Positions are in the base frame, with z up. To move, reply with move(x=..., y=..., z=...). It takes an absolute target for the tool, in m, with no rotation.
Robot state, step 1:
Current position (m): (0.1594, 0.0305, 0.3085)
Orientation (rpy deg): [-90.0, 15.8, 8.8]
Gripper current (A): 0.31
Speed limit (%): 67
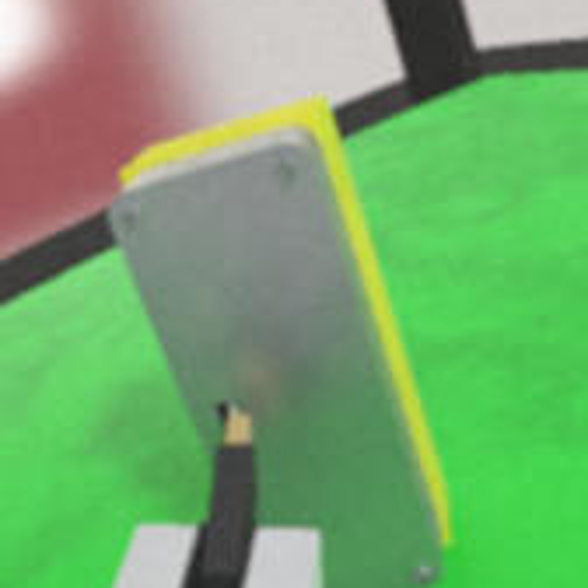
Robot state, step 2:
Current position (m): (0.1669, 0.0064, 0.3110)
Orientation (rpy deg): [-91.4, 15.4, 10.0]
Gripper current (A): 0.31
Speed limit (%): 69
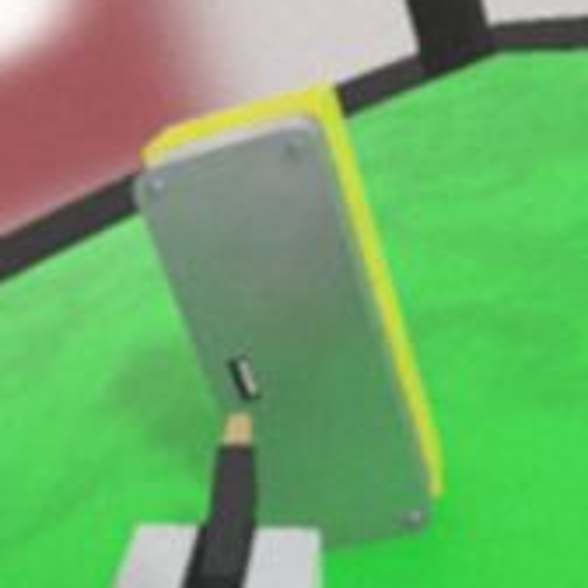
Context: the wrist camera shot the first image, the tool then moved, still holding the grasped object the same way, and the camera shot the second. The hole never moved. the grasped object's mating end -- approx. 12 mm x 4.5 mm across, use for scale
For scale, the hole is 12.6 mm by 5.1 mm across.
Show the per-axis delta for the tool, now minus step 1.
(0.0075, -0.0241, 0.0025)
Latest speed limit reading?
69%
